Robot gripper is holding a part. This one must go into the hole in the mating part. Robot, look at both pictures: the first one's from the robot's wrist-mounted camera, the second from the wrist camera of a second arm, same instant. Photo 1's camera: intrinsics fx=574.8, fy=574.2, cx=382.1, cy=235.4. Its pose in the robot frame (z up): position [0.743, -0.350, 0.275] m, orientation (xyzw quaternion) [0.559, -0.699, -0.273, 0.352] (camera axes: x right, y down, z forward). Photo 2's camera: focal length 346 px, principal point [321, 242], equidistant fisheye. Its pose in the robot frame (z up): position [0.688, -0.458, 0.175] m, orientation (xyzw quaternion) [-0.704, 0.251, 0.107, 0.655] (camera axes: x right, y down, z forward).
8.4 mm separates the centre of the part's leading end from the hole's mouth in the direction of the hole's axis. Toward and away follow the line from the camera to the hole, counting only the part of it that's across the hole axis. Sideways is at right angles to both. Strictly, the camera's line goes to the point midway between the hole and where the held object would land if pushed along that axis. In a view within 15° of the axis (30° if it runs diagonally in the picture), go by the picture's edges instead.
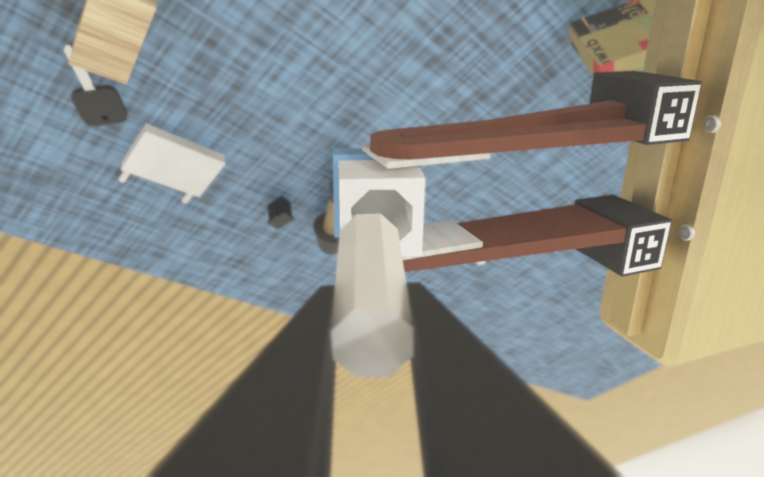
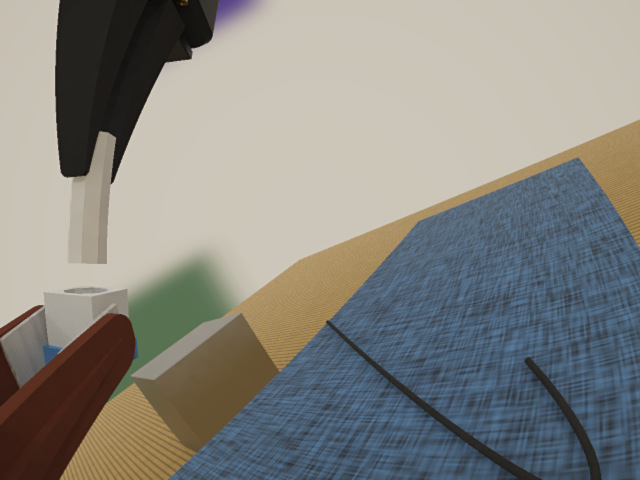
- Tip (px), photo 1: [369, 240]
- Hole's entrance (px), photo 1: [382, 218]
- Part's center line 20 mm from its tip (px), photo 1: [370, 280]
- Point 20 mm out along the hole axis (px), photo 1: [389, 252]
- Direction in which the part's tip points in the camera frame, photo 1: [-0.03, -0.39, 0.92]
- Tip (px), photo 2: [86, 263]
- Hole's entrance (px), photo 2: [85, 290]
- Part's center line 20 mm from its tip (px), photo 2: [89, 202]
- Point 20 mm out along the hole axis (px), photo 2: [85, 227]
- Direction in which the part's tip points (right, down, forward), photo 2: [0.00, 1.00, -0.05]
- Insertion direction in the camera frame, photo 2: [0.00, 1.00, -0.01]
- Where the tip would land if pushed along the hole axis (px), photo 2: [87, 289]
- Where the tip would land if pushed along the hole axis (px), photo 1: [367, 227]
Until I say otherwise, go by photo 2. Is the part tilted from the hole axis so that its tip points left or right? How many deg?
1 degree left
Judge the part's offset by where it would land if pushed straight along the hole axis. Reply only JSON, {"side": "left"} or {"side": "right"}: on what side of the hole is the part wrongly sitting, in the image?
{"side": "right"}
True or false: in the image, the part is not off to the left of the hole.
True
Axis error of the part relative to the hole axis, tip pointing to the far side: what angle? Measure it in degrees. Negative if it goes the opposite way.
-2
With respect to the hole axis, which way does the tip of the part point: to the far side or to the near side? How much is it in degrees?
2 degrees to the near side
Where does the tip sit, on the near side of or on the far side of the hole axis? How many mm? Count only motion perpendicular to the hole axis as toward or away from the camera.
4.1 mm to the far side
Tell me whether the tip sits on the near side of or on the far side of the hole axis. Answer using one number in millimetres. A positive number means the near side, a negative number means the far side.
-4.1
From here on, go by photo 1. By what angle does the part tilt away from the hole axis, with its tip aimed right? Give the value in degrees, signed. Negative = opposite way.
2
